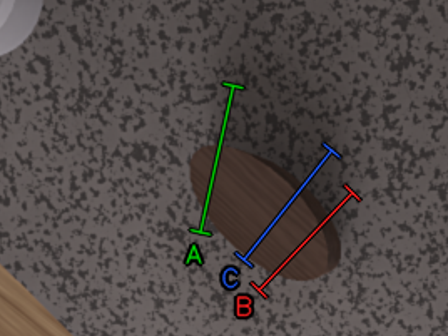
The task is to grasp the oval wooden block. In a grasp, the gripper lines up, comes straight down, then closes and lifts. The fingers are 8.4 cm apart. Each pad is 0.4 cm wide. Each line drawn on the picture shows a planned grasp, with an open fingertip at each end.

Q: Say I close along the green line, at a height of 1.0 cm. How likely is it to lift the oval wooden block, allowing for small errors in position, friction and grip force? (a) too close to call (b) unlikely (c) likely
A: b
